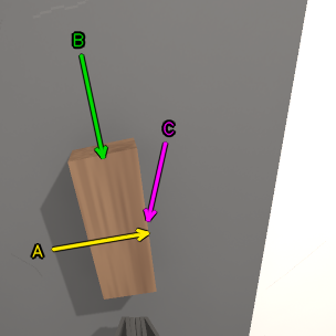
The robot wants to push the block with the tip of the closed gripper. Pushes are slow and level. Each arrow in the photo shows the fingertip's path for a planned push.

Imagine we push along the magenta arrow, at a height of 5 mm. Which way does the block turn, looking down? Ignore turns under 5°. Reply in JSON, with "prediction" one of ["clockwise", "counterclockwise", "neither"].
{"prediction": "neither"}
